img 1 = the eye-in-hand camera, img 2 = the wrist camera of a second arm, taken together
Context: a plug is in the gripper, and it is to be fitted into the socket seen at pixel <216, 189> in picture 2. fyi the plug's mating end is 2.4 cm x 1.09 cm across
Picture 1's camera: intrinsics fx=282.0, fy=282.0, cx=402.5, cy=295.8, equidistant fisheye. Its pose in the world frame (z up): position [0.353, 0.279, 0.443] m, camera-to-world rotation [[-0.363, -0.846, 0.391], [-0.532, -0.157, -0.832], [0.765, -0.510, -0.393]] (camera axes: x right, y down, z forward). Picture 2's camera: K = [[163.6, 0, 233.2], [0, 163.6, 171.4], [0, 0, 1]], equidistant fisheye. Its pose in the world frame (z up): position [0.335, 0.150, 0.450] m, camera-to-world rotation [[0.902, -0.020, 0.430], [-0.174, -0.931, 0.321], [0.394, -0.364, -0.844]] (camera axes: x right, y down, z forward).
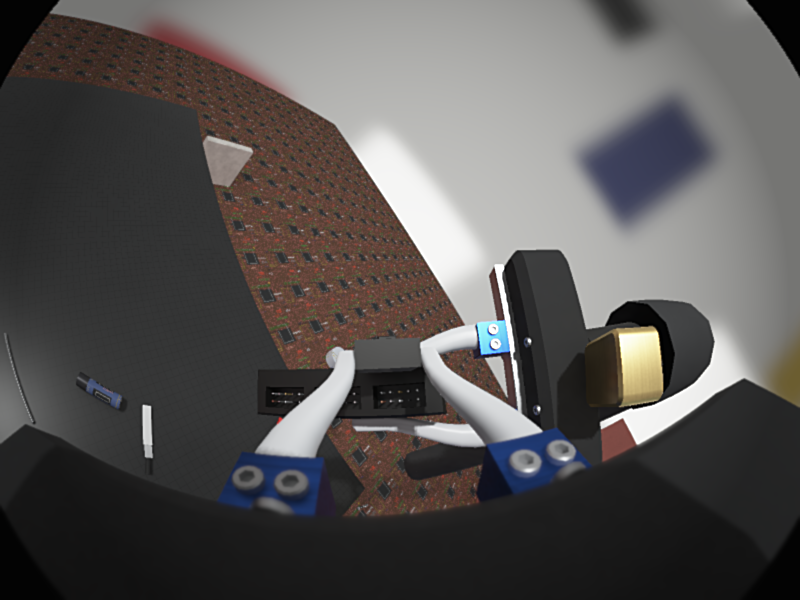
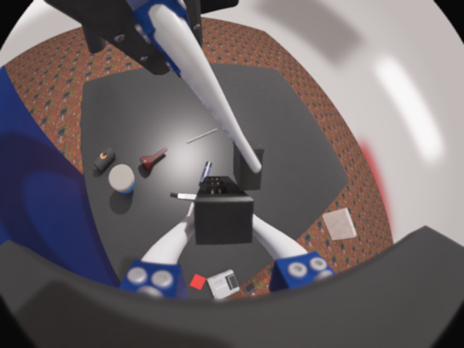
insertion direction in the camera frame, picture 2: [-0.01, 1.00, 0.07]
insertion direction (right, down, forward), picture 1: [0.16, 0.36, 0.92]
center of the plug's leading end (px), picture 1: [384, 360]
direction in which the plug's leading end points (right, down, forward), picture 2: [-0.01, 0.94, 0.35]
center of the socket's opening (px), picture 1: [398, 396]
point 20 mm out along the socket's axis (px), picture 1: [389, 395]
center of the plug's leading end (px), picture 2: [245, 181]
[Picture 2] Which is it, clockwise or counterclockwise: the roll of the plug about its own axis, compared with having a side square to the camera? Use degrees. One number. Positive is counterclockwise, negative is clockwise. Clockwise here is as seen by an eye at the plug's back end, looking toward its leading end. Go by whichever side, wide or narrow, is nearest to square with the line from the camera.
12
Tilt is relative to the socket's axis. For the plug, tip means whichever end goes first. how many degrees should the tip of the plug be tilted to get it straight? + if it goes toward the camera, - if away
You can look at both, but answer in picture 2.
+17°
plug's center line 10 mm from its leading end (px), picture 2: [245, 164]
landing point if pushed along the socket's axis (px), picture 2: [245, 187]
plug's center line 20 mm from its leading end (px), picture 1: [387, 354]
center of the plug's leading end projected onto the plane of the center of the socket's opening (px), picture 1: [385, 361]
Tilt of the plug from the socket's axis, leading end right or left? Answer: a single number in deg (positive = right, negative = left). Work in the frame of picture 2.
0
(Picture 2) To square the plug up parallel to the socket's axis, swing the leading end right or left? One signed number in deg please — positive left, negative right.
0
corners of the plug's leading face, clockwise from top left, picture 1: [357, 349], [409, 347], [411, 370], [358, 373]
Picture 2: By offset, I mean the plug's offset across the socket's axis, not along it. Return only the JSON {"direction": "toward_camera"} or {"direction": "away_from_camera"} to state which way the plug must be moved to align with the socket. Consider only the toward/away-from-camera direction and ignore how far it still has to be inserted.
{"direction": "toward_camera"}
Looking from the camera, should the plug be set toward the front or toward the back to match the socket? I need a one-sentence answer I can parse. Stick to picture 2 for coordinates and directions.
It should be set toward the front.
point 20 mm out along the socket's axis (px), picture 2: [216, 151]
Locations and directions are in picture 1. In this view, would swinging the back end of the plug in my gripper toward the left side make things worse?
No
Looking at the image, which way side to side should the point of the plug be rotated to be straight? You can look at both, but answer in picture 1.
Right
